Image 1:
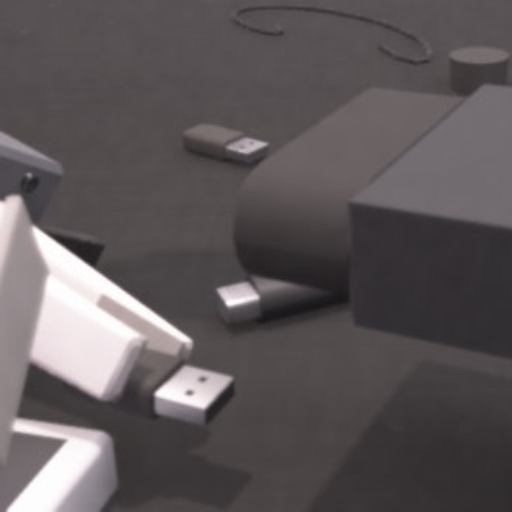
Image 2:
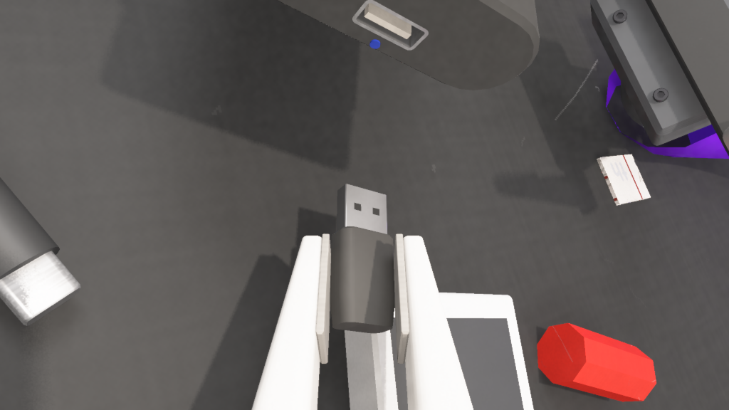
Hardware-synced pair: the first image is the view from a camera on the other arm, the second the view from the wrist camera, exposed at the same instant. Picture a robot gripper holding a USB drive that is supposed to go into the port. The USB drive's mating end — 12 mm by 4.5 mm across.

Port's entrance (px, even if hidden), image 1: (307,195)
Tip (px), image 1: (220,401)
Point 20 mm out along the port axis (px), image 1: (222,181)
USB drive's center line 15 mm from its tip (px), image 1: (157,385)
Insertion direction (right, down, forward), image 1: [0.91, 0.12, -0.40]
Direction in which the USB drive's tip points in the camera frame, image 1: [0.93, 0.14, -0.35]
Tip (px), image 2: (362,192)
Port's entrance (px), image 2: (390,26)
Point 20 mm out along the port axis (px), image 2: (387,116)
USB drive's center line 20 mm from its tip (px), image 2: (362,267)
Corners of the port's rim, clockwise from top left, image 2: (369,1), (425,32), (410,48), (355,19)
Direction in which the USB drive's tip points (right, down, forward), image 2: [0.00, -0.90, 0.44]
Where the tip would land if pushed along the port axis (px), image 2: (364,152)
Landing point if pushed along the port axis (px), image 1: (270,415)
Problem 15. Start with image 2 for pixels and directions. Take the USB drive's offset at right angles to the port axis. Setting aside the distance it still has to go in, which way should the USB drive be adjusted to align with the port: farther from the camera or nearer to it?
Nearer
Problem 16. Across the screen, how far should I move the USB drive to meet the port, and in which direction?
4.3 mm to the right
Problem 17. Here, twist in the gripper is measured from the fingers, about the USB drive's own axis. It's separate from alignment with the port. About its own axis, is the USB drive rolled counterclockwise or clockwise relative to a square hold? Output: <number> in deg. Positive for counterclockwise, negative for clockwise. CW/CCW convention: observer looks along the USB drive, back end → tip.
-31
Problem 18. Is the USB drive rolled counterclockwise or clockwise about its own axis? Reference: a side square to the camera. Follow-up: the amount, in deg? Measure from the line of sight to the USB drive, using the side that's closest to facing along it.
31° clockwise
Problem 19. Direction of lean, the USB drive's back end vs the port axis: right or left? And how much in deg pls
3° right
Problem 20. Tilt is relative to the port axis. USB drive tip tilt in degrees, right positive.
-3
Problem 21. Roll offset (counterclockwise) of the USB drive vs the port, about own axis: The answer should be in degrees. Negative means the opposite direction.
1
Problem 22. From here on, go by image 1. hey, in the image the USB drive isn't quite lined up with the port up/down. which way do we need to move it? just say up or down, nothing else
up
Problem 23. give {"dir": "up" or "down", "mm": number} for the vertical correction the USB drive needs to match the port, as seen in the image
{"dir": "up", "mm": 43.8}
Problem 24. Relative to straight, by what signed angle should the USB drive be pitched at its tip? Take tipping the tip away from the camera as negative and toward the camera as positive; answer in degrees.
+3°
